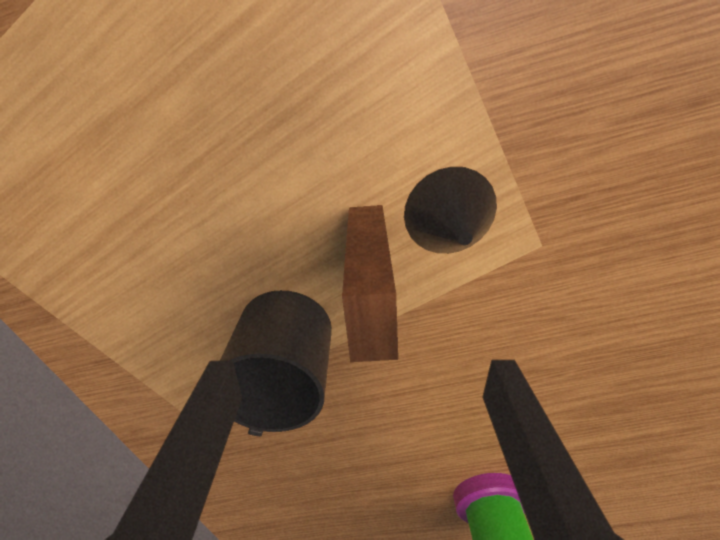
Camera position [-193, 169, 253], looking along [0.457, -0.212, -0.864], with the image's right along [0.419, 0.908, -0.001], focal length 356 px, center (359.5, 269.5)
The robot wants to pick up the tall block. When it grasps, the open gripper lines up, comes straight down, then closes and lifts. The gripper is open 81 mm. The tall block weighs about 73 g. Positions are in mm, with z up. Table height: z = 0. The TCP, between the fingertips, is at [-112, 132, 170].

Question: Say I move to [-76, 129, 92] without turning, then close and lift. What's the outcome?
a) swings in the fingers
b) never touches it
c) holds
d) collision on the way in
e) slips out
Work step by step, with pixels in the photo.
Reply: Open fingertips: [311, 315] and [454, 314]
Their height above the table: 92 mm
Way in: clear.
The fingers overlap it by 25 mm from their tips.
Width at the pads: 27 mm
Once gripped, the pads press on it head-on.
Weight: about 73 g
Center of mass: [369, 269], 10 mm horizontally from the middle of where it's gripped
The pads can hold that.
Answer: c

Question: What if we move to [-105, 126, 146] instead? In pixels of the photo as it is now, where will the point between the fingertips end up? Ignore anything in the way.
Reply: [355, 348]

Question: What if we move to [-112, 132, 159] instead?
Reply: [361, 355]
